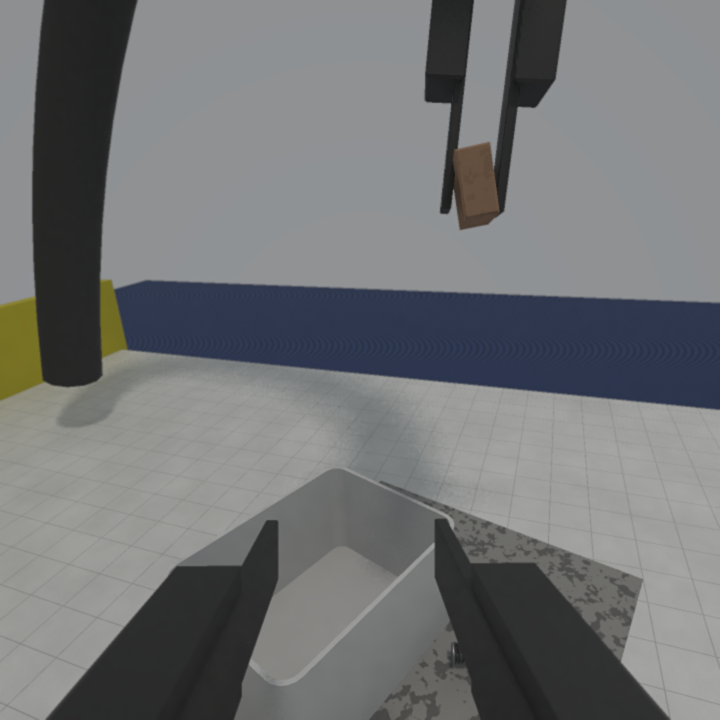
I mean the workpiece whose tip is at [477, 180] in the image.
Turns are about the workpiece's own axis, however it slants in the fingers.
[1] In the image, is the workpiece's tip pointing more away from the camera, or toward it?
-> toward
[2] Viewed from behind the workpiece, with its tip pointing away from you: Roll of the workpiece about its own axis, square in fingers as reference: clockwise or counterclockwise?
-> clockwise
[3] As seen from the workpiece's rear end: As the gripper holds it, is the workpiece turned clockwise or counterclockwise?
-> clockwise
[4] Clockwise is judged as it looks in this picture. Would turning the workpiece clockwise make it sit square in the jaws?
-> yes
